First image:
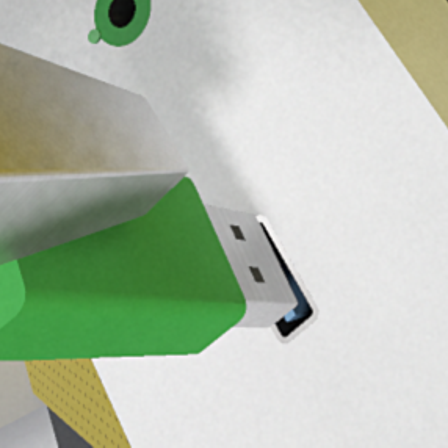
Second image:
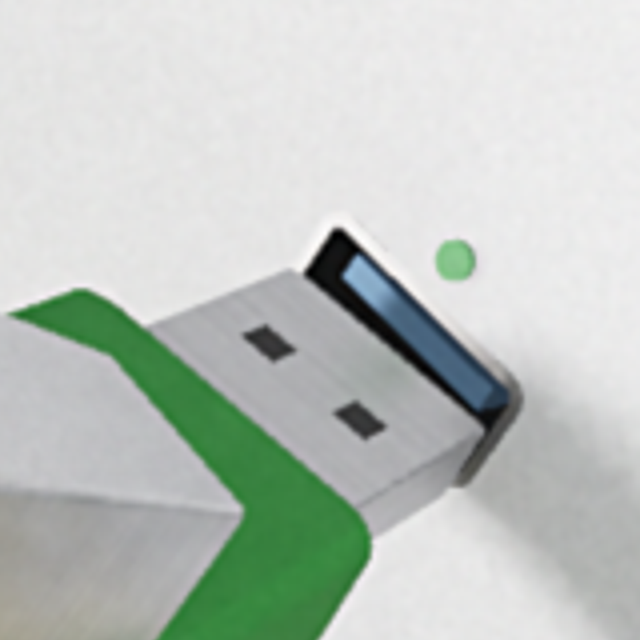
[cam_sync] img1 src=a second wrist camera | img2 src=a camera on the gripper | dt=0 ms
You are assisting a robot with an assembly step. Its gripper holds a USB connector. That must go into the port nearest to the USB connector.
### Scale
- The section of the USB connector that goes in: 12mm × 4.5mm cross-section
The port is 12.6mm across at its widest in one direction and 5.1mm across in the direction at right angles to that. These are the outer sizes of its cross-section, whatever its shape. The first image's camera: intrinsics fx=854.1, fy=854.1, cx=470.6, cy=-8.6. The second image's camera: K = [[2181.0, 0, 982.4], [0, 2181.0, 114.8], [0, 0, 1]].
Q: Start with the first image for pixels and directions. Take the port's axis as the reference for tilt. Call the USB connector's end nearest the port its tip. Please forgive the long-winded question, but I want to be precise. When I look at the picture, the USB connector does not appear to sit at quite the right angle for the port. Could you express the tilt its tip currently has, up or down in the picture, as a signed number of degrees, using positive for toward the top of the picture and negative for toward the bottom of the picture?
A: -10°
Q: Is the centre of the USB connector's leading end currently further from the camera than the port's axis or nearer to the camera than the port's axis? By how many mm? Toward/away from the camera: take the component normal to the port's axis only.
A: Nearer, 0.5 mm
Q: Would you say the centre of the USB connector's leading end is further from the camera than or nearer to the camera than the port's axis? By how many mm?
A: Nearer, 0.5 mm
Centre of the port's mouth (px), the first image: (272, 278)
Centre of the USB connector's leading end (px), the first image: (262, 269)
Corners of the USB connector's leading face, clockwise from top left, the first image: (226, 237), (256, 213), (299, 304), (268, 329)
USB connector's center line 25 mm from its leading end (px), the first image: (96, 251)
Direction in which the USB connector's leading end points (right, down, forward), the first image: [0.36, 0.35, 0.86]
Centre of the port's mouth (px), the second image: (396, 348)
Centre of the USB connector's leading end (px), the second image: (367, 381)
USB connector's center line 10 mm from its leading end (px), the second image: (228, 452)
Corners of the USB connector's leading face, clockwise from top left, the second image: (292, 262), (489, 427), (443, 499), (250, 335)
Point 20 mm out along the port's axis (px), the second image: (77, 400)
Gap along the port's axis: 2.3 mm
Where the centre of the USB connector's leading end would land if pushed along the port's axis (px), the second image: (398, 375)
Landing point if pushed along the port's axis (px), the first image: (274, 266)
